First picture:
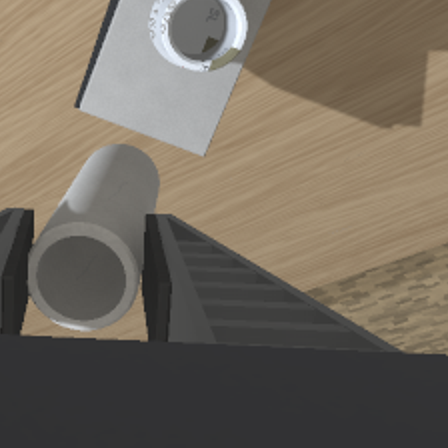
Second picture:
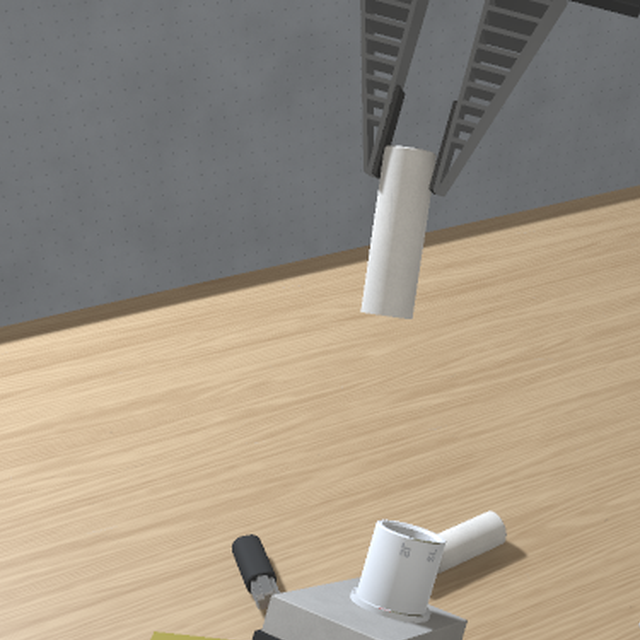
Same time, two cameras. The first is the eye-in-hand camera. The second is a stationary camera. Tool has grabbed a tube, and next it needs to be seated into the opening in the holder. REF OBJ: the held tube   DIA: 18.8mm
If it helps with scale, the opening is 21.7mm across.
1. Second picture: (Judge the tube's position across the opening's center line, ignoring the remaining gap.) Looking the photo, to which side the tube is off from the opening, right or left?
Left
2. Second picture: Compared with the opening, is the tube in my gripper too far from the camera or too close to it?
It's too close to the camera.
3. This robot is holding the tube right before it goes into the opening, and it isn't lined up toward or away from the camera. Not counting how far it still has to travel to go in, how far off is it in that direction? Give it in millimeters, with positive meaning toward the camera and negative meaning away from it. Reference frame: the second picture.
+29 mm
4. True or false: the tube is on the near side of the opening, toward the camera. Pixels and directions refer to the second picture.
True
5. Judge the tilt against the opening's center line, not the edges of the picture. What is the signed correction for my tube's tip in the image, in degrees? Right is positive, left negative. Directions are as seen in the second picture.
-7°
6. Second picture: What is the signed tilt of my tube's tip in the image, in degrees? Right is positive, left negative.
7°
